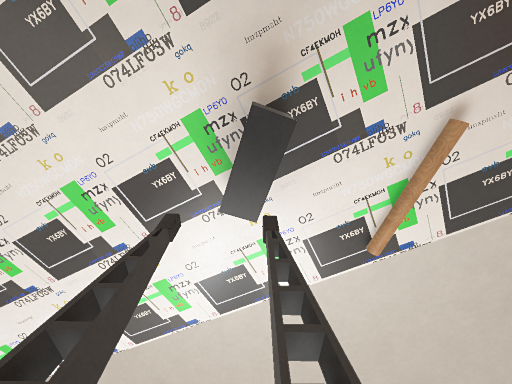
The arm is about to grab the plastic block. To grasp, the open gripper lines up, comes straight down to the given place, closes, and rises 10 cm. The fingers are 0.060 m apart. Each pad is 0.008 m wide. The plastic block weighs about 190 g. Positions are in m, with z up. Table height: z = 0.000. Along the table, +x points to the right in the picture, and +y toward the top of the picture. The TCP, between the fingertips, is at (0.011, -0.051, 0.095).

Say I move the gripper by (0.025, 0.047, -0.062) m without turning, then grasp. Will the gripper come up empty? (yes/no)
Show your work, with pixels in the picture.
Open fingertips: (222, 138) and (289, 140)
Their height above the table: 0.034 m
Way in: clear.
The fingers overlap it by 0.023 m from their tips.
Width at the pads: 0.040 m
Once gripped, the pads press on it about 15° from head-on.
Weight: about 190 g
Center of mass: (254, 160), 0.022 m horizontally from the middle of where it's gripped
The pads can hold that.
Answer: no
